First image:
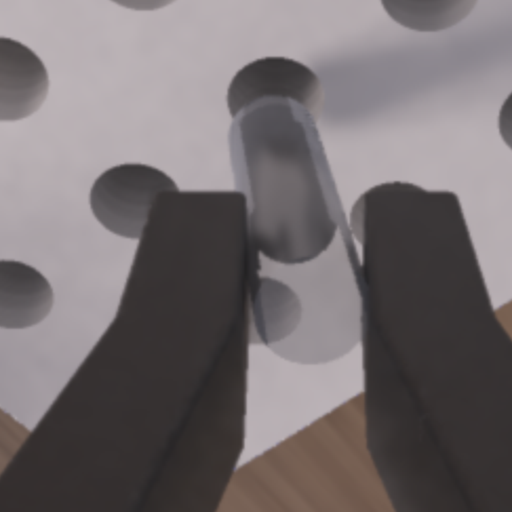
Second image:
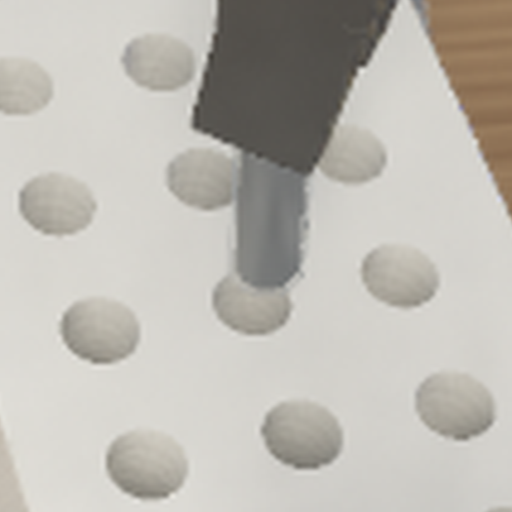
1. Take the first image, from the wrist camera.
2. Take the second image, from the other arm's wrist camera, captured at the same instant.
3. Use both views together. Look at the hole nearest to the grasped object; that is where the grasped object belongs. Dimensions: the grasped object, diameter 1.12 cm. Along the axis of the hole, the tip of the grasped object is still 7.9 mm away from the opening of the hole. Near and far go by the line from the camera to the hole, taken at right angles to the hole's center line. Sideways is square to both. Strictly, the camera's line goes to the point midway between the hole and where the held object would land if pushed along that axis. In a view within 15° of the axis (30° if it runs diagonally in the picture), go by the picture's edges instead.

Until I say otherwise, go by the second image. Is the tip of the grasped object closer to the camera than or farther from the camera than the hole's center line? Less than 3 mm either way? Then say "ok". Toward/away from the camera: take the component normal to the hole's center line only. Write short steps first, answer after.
The second image: tip at [266, 273], hole at [251, 302]
The first image: tip at [272, 136], hole at [275, 99]
Let g be the gap along the axis, d the offset away from the second image's camera, and s the offset to the right in the second image
s ≈ 0.5 mm
In the second image it looks 4.7 mm out along the axis: 0.62 g + 0.79 d = 4.7
In the first image it looks -0.2 mm across the axis (right is positive): 0.99 d + 0.12 s = -0.2
Solving: g = 7.9 mm, d = -0.3 mm
Answer: ok
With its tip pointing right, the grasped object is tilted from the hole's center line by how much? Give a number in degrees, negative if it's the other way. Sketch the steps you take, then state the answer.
Tip at [266, 273]
10 mm back along its center line: [269, 222]
If it were straight, that would be at [282, 232]
The difference has a component of 15.9 px left
At about 6.84 px/mm, that's 15.9 / 6.84 = 2.3 mm
Its tail end leans asin(2.3 / 10) = 13° that way, so its tip points right
Answer: 13
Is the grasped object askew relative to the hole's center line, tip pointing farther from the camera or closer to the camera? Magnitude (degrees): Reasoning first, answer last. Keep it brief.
Tip at [266, 273]
10 mm back along its center line: [269, 222]
If it were straight, that would be at [282, 232]
The difference has a component of 6.2 px farther from the camera
At about 5.42 px/mm, that's 6.2 / 5.42 = 1.1 mm
Its tail end leans asin(1.1 / 10) = 6° that way, so its tip points closer to the camera
Answer: Closer, 6 degrees
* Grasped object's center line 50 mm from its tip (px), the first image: [312, 308]
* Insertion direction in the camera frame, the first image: [0.00, -0.61, 0.79]
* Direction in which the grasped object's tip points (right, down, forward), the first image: [-0.09, -0.40, 0.91]
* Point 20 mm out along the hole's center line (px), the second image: [283, 220]
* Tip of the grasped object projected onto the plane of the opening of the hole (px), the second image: [254, 304]
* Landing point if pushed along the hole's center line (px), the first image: [273, 102]
